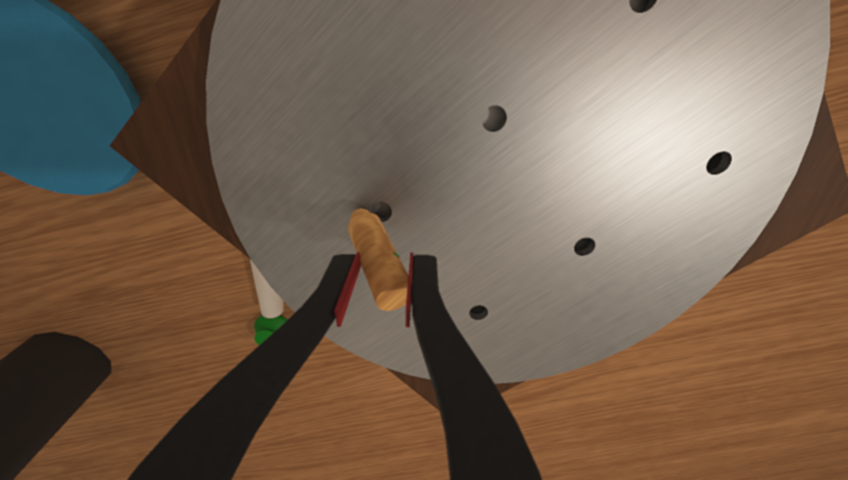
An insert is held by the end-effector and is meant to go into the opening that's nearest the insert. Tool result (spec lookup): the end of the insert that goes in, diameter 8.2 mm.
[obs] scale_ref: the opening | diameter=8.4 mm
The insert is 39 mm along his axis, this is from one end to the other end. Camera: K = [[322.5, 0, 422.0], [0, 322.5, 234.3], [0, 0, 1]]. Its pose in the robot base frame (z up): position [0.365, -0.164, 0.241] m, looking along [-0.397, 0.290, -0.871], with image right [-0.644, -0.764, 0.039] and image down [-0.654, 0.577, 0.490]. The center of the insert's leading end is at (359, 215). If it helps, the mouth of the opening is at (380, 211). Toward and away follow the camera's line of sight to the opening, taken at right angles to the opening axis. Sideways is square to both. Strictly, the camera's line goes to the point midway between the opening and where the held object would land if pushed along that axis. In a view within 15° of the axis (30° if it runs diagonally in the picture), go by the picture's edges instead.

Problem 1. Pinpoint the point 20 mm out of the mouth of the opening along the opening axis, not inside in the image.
(373, 235)
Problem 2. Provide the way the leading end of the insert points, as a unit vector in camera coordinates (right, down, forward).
[-0.39, -0.62, 0.68]
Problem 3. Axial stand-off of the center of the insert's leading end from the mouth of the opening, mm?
3 mm
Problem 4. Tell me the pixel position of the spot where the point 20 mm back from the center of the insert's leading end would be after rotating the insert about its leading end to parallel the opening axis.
(348, 240)
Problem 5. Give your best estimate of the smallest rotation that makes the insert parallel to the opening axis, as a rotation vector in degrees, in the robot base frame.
[-8, 27, 1]
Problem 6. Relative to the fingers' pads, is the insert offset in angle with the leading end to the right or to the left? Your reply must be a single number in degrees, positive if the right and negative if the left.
-24
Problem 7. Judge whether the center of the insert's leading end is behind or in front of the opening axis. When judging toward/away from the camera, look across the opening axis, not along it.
Behind
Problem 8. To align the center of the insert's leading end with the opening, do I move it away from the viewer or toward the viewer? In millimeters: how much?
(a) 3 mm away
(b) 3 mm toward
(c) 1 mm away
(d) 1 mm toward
b
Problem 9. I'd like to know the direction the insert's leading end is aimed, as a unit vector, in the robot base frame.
[0.39, 0.14, -0.91]
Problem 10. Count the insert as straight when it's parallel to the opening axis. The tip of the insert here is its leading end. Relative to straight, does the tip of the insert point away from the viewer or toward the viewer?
toward
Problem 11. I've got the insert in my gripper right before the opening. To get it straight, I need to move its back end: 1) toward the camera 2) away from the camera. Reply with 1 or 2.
1
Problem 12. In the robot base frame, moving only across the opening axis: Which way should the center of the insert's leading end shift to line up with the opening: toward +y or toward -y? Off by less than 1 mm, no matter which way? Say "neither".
-y
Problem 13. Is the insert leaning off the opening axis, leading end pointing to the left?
Yes
